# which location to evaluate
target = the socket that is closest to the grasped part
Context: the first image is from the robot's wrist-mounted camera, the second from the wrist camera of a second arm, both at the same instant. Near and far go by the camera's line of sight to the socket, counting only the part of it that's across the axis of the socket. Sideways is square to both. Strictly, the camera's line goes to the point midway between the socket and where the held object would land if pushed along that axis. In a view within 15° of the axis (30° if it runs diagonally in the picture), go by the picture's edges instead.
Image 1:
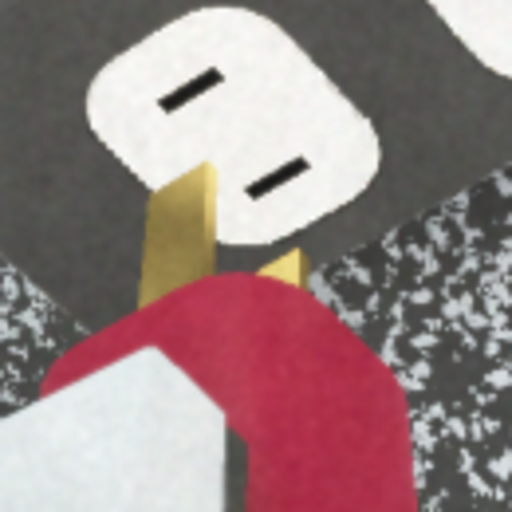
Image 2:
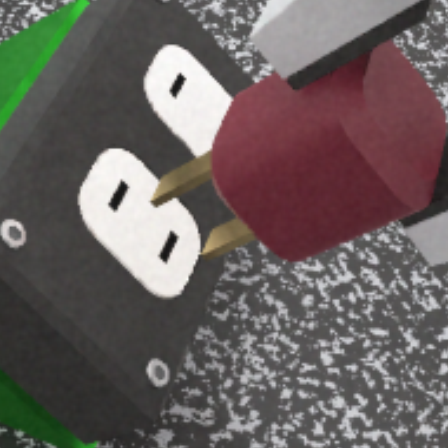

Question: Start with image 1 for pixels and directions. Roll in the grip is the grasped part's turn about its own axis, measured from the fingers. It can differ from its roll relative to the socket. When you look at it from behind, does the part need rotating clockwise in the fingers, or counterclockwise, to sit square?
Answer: clockwise
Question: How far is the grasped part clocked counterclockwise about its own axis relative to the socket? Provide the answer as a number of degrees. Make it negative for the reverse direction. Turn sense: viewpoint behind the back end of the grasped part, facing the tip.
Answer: 0
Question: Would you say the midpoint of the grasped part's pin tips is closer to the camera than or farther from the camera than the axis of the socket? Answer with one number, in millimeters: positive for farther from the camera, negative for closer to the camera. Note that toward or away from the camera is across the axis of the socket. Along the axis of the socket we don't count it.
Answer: +2.7
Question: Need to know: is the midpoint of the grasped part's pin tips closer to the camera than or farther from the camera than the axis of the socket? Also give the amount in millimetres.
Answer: 2.7 mm farther
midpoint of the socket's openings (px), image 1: (234, 135)
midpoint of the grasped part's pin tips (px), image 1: (230, 223)
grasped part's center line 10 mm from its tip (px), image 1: (227, 310)
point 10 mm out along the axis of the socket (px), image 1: (232, 212)
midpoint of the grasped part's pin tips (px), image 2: (183, 219)
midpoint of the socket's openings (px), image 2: (144, 221)
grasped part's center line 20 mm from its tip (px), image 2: (273, 174)
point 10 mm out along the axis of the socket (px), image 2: (184, 200)
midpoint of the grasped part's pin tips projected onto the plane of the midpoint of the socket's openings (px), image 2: (148, 236)
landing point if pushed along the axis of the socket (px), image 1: (232, 158)
